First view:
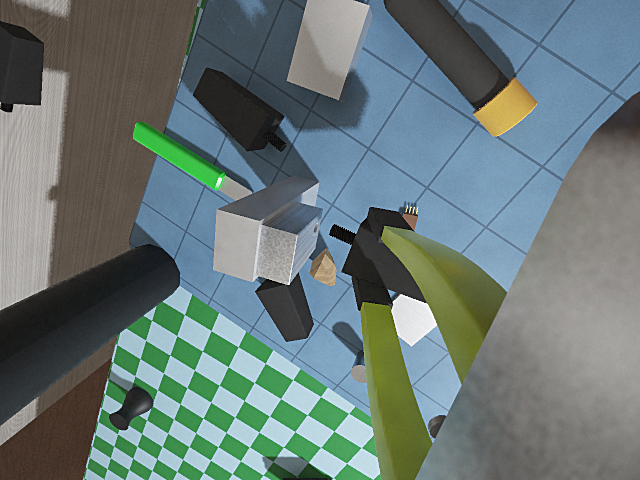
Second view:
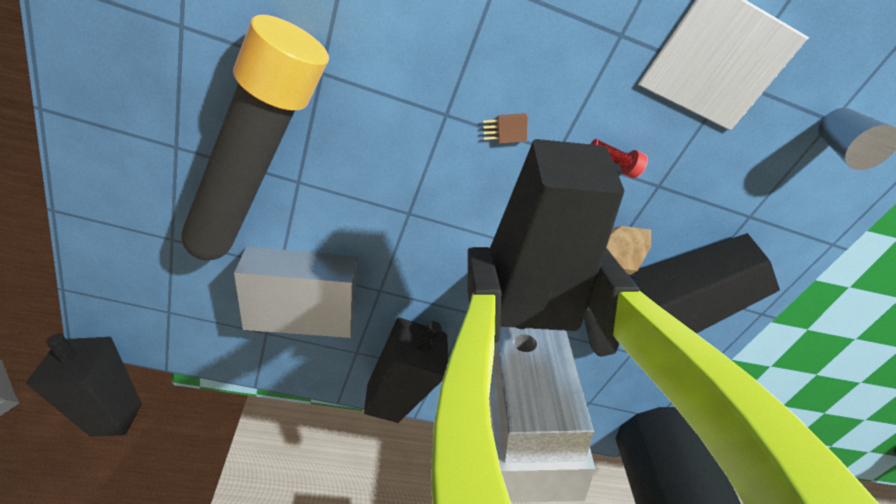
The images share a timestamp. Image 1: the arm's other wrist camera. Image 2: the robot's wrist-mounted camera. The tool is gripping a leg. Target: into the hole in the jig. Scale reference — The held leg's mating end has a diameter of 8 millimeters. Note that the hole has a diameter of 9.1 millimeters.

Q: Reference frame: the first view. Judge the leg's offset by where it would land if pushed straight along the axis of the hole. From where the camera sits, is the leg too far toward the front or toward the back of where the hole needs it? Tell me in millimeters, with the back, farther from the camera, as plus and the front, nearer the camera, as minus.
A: +1 mm
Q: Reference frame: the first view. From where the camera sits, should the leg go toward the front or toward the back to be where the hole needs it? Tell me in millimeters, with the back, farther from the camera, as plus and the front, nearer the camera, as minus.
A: -1 mm
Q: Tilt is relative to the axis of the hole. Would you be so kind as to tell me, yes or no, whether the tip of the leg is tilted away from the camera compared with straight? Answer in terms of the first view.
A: Yes
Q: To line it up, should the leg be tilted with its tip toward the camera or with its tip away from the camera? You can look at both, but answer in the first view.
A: Tilt it 4° with its tip toward the camera.
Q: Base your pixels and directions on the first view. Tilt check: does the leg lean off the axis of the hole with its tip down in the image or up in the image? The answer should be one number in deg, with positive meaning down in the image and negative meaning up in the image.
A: -9
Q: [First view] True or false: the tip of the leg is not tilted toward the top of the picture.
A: False
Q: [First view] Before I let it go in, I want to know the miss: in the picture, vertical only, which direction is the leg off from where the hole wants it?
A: Up
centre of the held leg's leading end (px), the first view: x=331, y=229
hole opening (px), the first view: x=315, y=230
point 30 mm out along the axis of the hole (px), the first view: x=364, y=243
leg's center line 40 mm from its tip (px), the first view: x=394, y=258
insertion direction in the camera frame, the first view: [-0.95, -0.26, 0.16]
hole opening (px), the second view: x=525, y=343
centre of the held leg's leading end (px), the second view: x=519, y=321
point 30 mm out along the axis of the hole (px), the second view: x=532, y=284
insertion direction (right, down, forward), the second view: [0.01, 0.79, 0.62]
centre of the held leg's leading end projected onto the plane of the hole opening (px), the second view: x=518, y=338
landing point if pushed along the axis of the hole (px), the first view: x=317, y=225
